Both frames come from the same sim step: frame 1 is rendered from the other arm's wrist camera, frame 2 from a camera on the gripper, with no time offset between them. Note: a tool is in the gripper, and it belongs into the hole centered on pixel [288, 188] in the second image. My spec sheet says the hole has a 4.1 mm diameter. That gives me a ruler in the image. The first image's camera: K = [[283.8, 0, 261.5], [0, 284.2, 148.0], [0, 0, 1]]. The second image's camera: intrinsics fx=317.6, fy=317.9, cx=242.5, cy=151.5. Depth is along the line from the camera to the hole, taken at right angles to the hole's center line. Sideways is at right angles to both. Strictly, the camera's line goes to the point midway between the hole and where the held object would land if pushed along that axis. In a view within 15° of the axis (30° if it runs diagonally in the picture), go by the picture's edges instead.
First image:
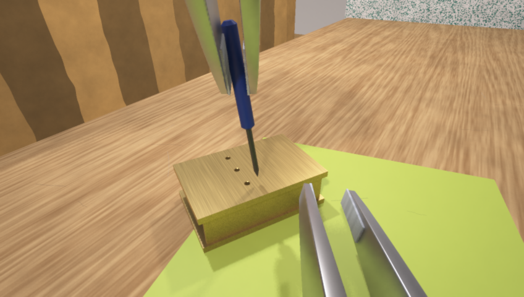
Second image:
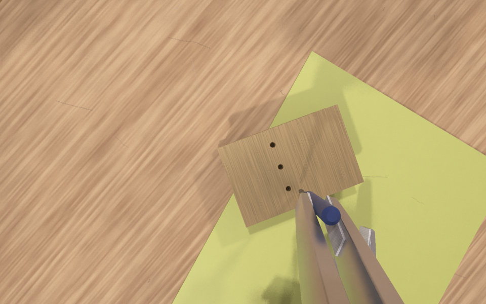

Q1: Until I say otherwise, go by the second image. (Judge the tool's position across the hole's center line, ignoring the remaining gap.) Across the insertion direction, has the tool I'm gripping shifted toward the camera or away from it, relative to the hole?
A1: It has shifted away from the camera.

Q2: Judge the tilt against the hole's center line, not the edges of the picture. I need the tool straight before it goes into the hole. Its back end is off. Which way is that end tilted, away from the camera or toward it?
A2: Toward the camera.

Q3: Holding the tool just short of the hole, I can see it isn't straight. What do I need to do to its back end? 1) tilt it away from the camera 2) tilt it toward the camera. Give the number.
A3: 1

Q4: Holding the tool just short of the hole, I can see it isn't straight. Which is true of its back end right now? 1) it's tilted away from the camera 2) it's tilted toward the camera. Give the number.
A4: 2
